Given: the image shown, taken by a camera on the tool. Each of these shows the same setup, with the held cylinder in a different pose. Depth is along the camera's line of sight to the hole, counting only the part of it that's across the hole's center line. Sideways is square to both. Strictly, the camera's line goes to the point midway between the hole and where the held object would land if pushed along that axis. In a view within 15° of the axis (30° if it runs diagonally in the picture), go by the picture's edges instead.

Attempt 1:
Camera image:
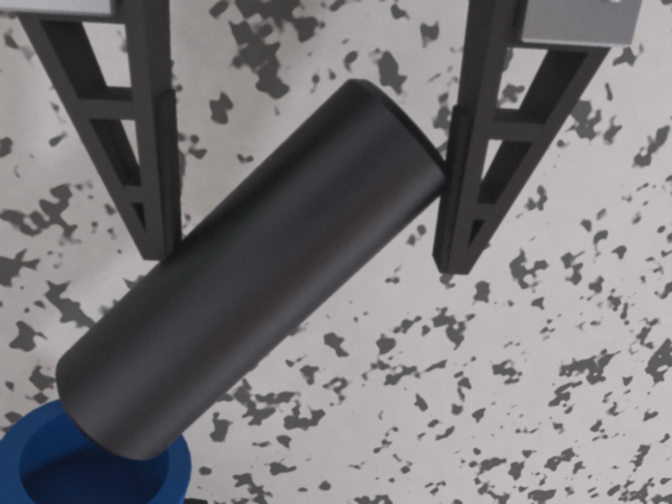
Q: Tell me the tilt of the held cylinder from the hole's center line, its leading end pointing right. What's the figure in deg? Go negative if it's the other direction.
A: -31
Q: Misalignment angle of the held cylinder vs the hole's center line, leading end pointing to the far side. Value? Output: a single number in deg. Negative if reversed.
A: -10
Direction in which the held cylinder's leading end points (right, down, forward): [-0.73, 0.68, 0.10]
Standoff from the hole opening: 15.9 mm

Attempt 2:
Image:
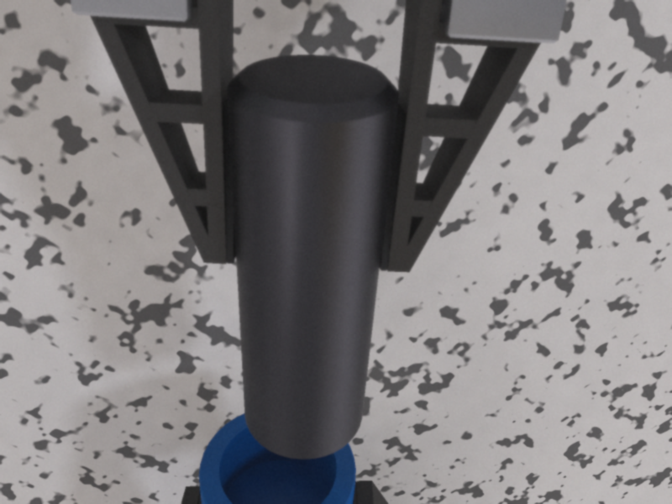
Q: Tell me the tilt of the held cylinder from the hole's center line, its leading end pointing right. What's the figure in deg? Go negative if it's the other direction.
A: +1
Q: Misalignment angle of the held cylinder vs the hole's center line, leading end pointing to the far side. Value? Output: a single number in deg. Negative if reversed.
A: 0
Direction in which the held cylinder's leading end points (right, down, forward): [-0.04, 0.82, 0.57]
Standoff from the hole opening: 21.1 mm

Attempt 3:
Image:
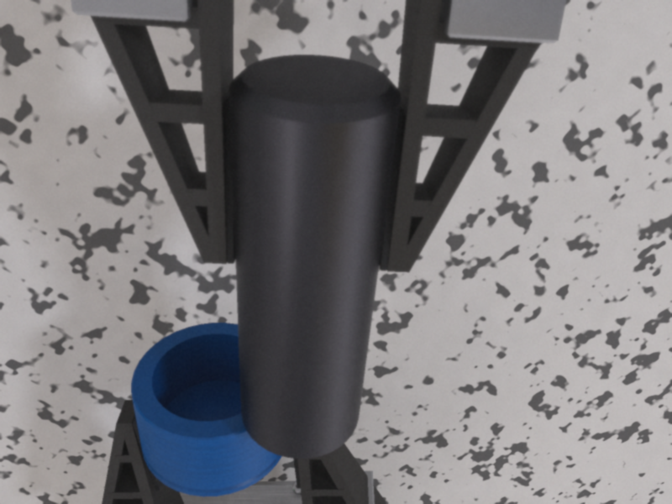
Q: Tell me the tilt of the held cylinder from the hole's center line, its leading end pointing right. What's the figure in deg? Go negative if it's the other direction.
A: 0
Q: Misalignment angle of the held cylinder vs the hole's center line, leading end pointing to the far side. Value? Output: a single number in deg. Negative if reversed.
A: 0
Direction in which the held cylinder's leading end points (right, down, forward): [-0.06, 0.82, 0.57]
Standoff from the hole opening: 2.3 mm

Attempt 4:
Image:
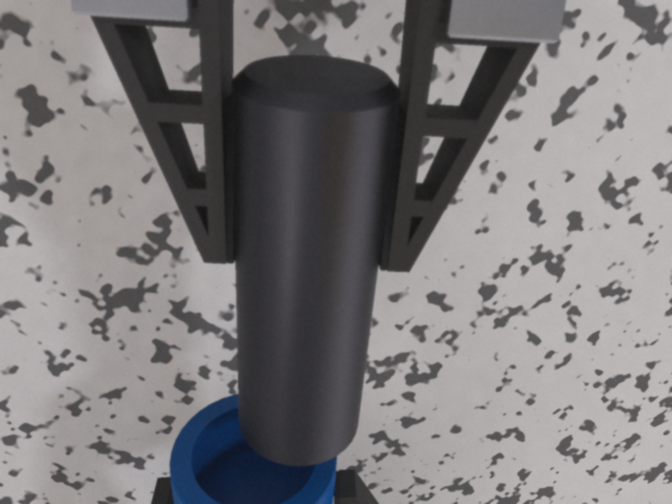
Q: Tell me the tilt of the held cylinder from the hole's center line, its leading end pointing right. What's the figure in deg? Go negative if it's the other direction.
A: 0
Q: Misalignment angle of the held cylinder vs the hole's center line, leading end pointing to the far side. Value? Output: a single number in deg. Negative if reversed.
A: -2
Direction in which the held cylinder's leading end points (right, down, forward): [-0.06, 0.85, 0.52]
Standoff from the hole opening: 11.3 mm

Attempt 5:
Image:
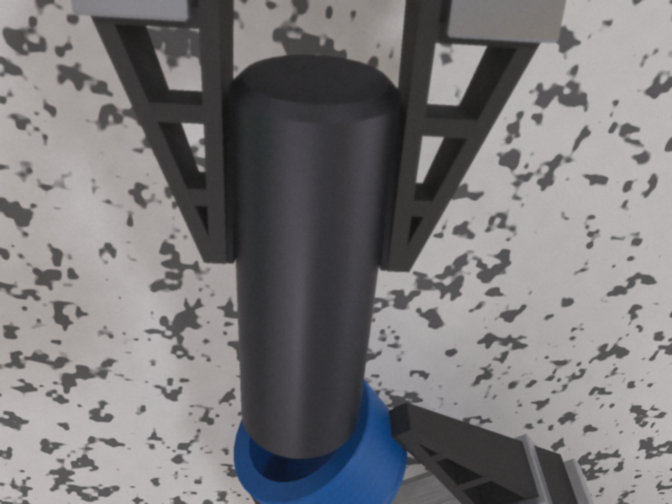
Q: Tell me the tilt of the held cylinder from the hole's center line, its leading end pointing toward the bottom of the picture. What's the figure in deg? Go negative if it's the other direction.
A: +28
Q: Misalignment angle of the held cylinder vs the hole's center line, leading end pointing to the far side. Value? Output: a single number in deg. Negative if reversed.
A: +16
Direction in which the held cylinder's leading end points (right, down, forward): [-0.06, 0.82, 0.57]
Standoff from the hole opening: 9.1 mm

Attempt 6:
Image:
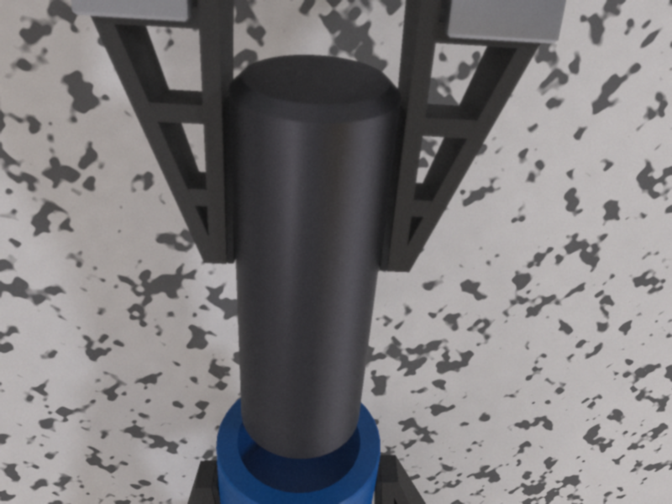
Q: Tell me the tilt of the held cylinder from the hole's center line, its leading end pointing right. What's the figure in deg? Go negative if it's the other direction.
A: 0
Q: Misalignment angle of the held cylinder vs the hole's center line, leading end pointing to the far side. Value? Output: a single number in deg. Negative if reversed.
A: 0
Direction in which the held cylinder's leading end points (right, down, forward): [-0.06, 0.82, 0.57]
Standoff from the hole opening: 8.8 mm

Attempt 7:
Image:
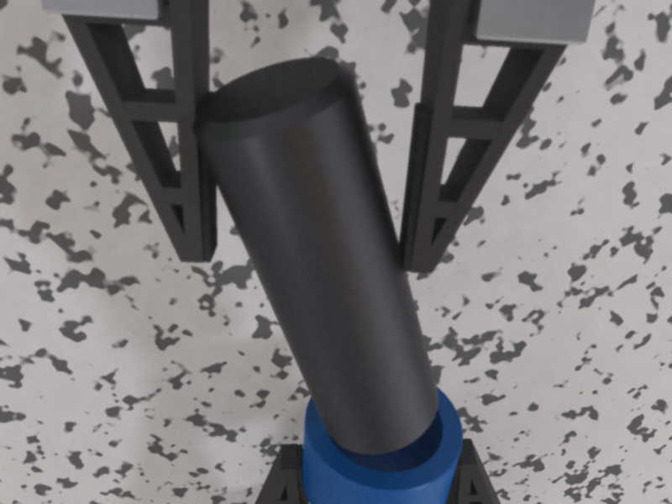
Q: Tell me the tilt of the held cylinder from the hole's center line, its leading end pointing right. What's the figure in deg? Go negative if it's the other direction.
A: +19
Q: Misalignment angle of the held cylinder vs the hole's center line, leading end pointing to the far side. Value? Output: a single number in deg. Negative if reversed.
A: +5
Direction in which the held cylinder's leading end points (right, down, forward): [0.27, 0.79, 0.56]
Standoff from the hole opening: 11.0 mm
